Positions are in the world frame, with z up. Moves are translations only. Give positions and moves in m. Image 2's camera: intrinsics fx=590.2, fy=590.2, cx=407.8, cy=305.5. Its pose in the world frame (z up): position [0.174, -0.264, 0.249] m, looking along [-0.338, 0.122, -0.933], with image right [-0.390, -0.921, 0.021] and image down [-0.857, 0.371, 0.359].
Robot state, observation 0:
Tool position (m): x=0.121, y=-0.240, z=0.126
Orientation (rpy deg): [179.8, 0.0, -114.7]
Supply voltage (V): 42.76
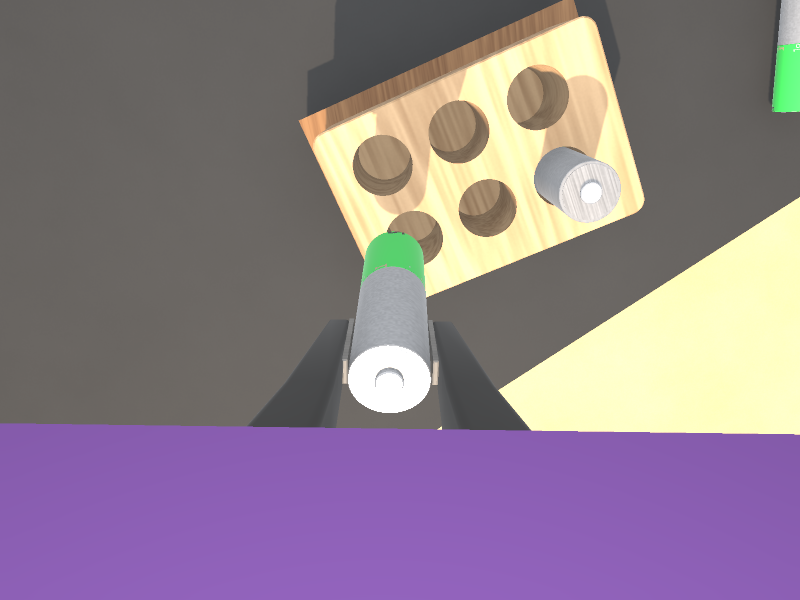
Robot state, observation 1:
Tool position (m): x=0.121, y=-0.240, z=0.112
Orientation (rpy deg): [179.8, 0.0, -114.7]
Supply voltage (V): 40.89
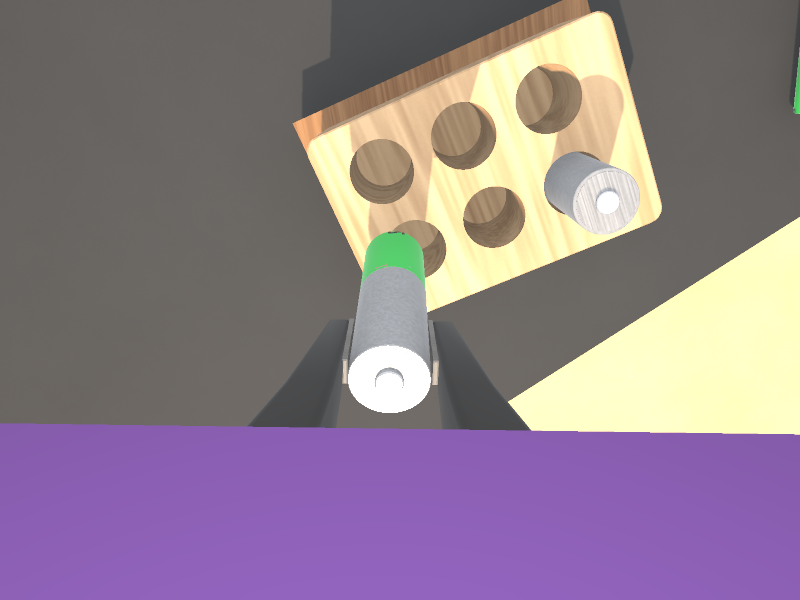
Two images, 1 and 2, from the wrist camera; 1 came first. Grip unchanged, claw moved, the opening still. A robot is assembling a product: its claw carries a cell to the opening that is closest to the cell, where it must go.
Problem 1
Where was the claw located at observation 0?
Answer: x=0.121, y=-0.240, z=0.126
